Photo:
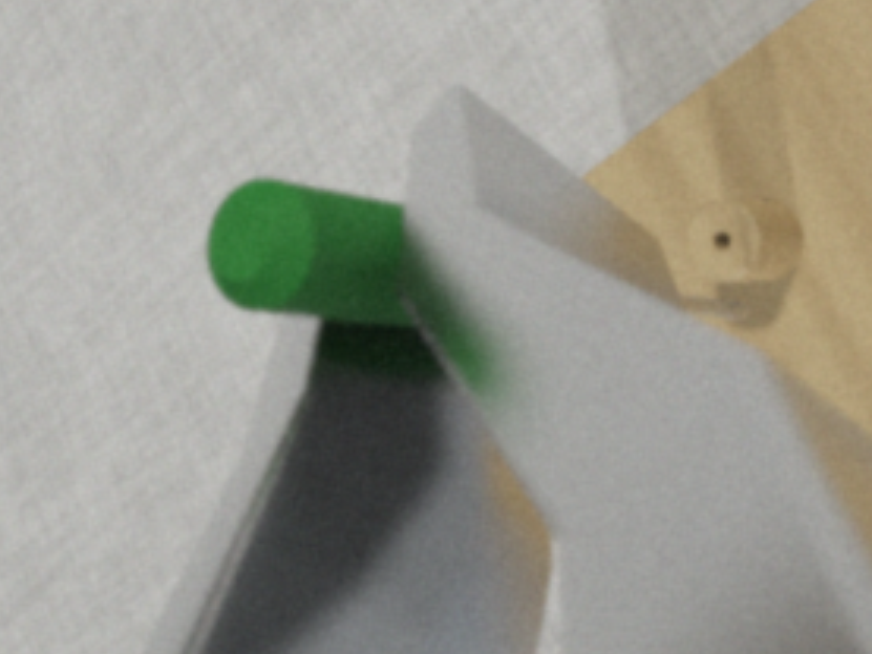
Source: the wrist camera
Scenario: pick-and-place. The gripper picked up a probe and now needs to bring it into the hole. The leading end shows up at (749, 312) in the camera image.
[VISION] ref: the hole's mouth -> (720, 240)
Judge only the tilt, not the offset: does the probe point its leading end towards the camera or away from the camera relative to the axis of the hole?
away
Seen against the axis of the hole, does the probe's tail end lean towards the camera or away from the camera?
towards
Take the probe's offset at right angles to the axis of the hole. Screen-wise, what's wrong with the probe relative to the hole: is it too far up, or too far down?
It's too far down on the screen.
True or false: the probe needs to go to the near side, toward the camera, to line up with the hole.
False
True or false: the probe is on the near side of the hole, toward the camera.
True
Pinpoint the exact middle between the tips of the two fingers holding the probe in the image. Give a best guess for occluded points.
(477, 252)
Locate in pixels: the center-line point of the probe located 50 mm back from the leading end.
(526, 281)
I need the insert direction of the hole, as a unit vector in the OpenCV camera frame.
[0.58, 0.03, 0.81]
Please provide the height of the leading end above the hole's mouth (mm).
1.9 mm
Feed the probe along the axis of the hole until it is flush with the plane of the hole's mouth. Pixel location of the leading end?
(757, 311)
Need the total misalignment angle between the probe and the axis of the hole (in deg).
7°
